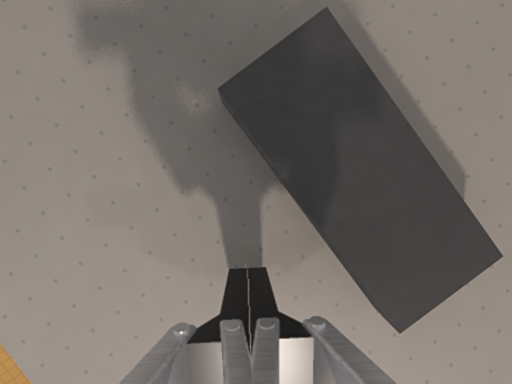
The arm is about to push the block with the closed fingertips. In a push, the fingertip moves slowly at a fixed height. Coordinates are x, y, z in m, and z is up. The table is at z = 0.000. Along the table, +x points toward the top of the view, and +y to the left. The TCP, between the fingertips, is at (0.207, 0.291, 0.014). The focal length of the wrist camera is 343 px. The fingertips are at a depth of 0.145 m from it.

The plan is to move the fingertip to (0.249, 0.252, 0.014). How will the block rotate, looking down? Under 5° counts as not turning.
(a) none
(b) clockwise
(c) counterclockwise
a

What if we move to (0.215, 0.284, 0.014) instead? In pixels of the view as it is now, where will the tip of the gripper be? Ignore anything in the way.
(264, 270)

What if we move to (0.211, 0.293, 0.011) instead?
(243, 278)

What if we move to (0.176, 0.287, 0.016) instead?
(257, 363)
